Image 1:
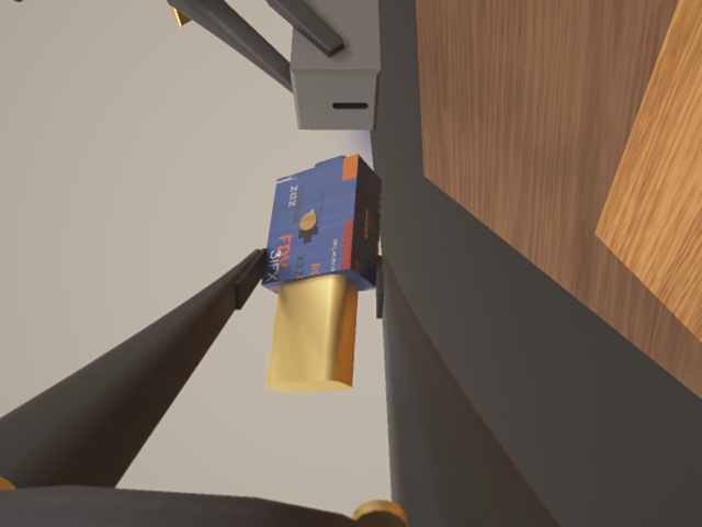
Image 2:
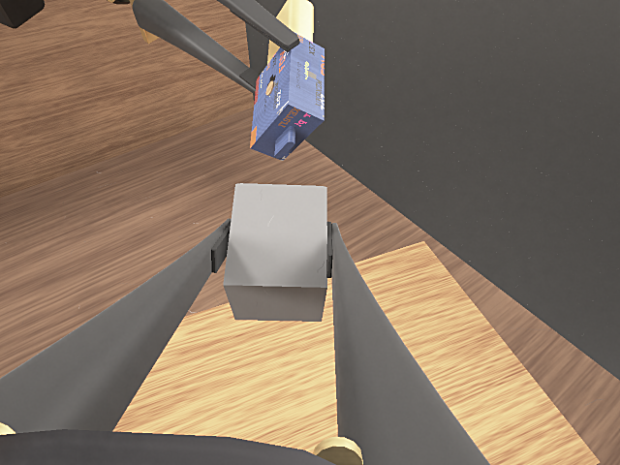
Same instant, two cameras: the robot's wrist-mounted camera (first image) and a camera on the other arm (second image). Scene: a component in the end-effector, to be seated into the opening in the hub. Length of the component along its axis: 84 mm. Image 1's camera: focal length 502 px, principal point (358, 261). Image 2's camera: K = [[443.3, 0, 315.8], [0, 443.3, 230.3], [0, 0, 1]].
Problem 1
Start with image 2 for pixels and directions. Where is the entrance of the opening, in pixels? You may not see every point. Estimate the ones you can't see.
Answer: (284, 214)
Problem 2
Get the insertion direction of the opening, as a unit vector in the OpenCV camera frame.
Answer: [-0.01, 0.86, -0.51]
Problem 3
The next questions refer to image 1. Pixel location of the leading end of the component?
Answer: (330, 161)
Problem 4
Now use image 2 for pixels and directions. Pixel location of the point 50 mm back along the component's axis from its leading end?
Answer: (289, 66)
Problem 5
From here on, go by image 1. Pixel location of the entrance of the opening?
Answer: (350, 105)
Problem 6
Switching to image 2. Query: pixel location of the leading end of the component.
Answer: (284, 150)
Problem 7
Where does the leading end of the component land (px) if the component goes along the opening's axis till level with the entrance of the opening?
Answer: (281, 204)
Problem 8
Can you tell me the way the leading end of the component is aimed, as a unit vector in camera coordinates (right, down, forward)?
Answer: [-0.01, 0.89, -0.45]
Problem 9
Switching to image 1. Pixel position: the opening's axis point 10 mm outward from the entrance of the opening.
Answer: (350, 125)
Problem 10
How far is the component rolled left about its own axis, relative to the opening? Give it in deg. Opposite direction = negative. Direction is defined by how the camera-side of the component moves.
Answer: 31
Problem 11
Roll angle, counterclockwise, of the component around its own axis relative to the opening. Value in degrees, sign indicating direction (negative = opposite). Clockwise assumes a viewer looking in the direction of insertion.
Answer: 31
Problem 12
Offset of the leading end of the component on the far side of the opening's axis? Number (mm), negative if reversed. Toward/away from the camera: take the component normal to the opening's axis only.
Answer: -0.9
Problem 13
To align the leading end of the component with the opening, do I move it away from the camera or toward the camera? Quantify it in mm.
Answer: away, 0.9 mm
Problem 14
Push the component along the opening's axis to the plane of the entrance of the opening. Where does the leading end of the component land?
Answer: (332, 103)
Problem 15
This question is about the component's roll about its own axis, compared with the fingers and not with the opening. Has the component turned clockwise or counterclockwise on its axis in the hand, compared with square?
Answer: counterclockwise
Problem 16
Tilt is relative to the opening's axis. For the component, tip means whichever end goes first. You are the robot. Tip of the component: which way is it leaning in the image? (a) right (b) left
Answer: a
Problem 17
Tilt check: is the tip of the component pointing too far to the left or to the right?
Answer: right
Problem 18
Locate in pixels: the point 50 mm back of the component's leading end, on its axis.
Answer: (318, 284)
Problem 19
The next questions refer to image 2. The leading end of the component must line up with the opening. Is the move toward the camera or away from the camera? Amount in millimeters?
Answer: away, 7.2 mm
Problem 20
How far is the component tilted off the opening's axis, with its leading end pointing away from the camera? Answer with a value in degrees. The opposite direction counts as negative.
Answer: 4
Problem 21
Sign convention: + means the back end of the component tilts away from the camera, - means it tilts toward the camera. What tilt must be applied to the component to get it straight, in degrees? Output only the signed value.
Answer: +4
